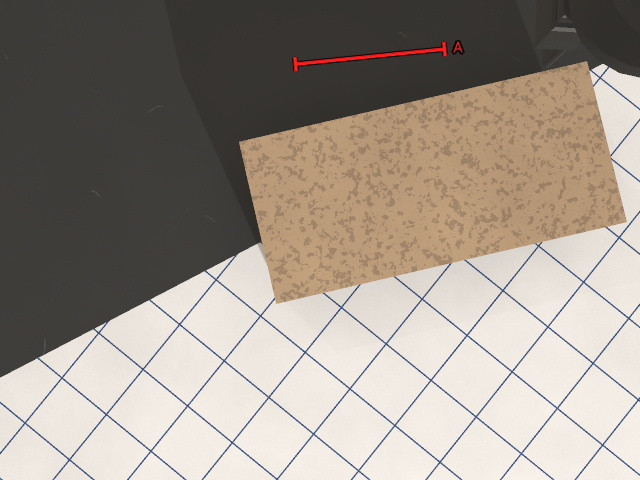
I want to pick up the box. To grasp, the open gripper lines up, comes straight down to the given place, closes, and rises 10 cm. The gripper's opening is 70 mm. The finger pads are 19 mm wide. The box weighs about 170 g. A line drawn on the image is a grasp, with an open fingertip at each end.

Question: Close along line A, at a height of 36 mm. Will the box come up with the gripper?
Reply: No
